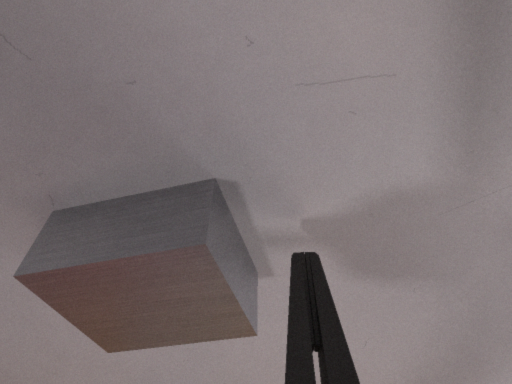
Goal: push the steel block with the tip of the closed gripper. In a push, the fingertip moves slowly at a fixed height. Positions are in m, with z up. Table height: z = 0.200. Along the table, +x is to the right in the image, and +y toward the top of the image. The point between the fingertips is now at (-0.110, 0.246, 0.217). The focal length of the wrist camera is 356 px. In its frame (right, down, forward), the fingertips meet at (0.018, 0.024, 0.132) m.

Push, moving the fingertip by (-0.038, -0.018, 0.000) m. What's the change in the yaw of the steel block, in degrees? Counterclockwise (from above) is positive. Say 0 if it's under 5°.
-11

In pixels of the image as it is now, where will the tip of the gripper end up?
(205, 282)

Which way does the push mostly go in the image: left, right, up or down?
left

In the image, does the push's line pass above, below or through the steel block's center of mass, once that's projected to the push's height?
Below it

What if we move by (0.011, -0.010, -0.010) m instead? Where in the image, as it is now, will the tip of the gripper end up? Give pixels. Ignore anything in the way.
(325, 252)
